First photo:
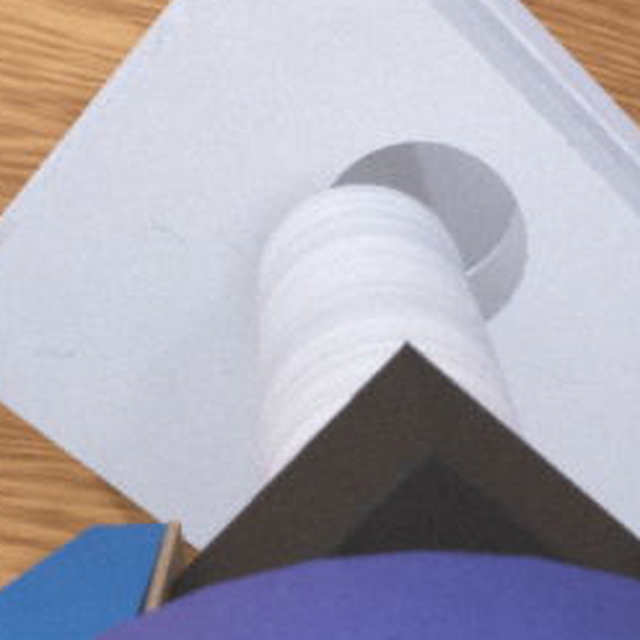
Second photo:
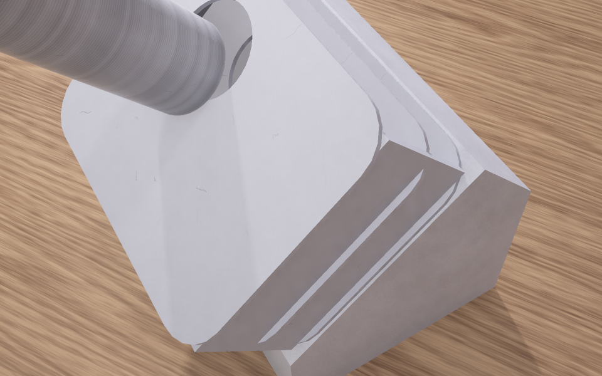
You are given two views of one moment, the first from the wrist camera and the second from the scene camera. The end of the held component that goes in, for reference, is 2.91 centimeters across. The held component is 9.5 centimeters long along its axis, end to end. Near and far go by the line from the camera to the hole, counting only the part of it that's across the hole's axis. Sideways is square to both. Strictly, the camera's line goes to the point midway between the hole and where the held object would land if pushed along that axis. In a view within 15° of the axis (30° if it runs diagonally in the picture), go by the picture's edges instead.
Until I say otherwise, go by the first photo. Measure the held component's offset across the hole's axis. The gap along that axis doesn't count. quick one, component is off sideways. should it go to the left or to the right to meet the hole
to the right
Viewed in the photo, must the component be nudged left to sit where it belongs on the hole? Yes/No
No
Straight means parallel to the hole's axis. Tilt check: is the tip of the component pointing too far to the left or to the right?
left
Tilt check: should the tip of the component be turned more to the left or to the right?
right
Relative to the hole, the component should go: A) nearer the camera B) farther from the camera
A
